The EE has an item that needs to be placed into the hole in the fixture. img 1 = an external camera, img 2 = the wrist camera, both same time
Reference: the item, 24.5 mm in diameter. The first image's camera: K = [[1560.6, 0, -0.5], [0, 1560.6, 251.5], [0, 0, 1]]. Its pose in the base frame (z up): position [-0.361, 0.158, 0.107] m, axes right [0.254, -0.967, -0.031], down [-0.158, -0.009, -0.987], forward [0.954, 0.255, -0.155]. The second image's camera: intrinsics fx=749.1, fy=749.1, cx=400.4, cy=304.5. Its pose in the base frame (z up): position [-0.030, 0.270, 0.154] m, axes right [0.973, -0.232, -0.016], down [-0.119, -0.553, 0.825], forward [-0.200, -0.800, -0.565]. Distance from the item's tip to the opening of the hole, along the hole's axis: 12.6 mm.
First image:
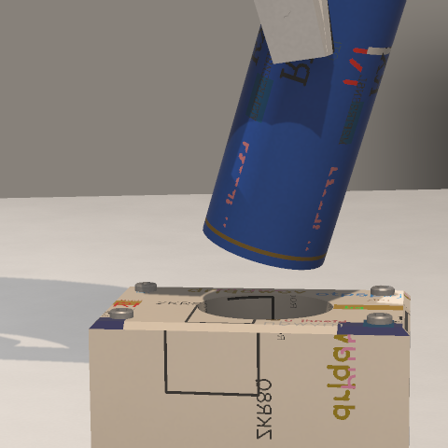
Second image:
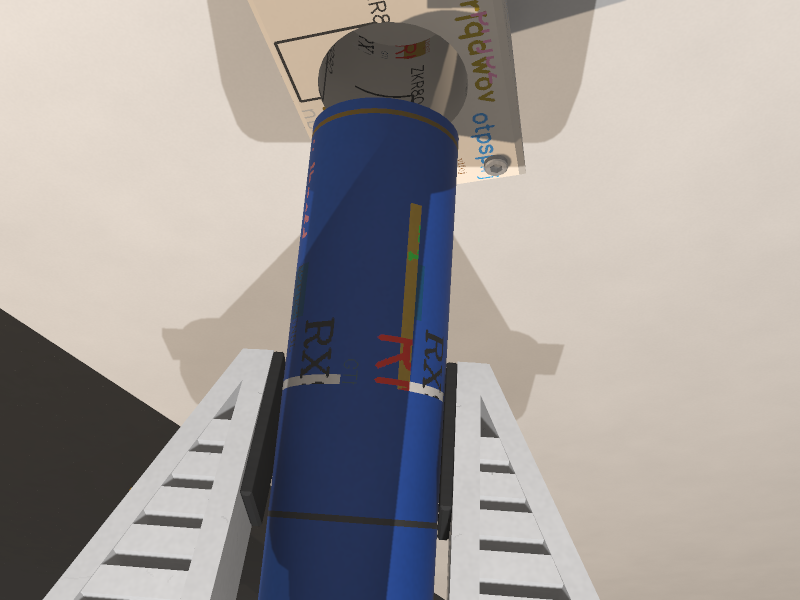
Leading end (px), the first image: (263, 244)
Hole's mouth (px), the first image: (264, 306)
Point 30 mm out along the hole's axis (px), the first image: (264, 155)
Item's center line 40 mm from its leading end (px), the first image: (321, 49)
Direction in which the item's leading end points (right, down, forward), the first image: [-0.22, 0.91, 0.34]
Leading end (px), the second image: (385, 137)
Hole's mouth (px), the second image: (393, 87)
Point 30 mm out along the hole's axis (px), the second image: (388, 216)
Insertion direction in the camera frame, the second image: [0.02, -0.82, 0.57]
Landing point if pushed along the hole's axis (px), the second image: (387, 87)
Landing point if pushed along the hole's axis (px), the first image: (263, 307)
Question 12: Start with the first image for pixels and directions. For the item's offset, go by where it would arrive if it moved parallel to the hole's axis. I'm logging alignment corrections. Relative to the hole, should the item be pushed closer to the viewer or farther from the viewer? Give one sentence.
It should be pushed farther from the viewer.
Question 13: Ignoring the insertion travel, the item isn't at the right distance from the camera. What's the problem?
It's too close to the camera.
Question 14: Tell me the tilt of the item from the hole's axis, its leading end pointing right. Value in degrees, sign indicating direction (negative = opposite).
-16.0
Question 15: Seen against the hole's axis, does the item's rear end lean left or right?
Right
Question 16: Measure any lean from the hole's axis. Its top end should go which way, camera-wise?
Away from the camera.
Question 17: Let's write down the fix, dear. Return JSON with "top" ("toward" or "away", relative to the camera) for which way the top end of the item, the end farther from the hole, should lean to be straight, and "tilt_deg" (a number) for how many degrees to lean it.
{"top": "away", "tilt_deg": 9.1}
